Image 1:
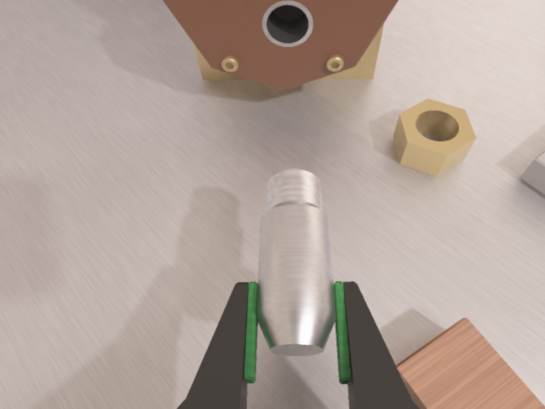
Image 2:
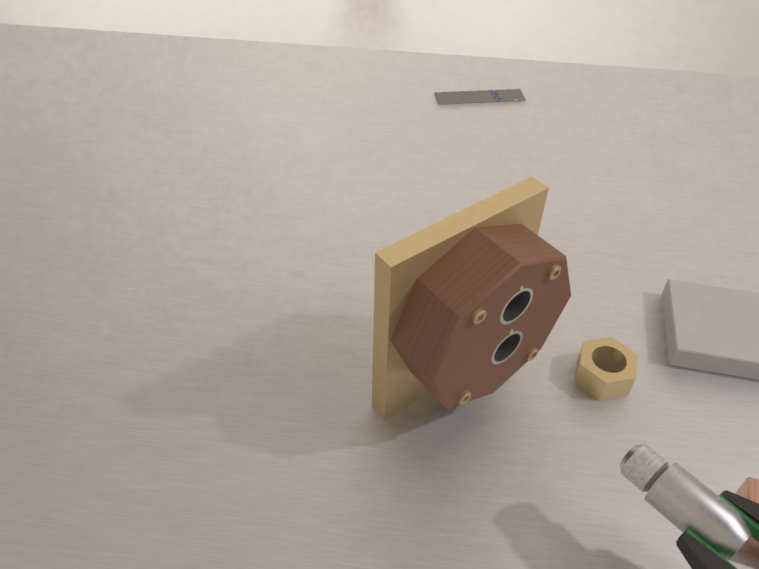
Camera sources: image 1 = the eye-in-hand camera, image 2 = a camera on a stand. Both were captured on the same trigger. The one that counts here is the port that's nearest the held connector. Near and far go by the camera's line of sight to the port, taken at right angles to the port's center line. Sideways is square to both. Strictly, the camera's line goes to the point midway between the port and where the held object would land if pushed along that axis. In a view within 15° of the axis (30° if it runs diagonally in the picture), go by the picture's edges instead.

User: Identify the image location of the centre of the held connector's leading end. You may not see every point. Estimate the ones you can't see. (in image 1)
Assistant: [294, 179]
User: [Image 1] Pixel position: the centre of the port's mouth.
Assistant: [287, 24]
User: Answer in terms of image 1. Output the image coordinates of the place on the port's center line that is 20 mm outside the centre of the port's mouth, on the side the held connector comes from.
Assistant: [285, 62]
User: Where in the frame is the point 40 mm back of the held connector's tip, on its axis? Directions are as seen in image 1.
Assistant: [296, 323]
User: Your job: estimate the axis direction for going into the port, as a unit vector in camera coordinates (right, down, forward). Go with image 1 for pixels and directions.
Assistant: [0.06, -0.85, 0.53]
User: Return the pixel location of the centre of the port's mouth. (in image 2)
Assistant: [507, 347]
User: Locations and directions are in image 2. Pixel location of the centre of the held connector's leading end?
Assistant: [628, 455]
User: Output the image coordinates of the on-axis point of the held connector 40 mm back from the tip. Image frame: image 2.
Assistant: [725, 534]
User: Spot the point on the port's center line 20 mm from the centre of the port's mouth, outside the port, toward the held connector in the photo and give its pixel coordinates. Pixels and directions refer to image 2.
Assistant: [542, 378]
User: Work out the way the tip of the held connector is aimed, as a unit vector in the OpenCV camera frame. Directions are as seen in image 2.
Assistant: [-0.63, -0.54, 0.55]
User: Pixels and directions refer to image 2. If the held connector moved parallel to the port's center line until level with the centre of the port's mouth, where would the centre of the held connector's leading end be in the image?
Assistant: [511, 352]
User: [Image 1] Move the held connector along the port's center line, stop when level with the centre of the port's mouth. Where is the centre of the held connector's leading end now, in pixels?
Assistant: [298, 39]
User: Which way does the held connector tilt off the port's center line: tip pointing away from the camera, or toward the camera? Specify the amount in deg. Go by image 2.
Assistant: Toward, 0.9°
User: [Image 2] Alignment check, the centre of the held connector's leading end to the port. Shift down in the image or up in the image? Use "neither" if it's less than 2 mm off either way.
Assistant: neither
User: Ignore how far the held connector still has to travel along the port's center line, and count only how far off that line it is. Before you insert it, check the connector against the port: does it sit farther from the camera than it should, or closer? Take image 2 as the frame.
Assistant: Farther
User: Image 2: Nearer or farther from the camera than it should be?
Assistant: farther
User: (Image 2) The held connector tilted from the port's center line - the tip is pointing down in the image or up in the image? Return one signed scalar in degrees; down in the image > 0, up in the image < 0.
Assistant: 2.2
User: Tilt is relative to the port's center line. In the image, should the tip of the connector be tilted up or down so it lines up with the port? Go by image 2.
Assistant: up
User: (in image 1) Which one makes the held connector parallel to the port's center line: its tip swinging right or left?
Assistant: Right
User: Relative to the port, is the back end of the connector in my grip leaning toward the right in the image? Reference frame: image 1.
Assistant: Yes
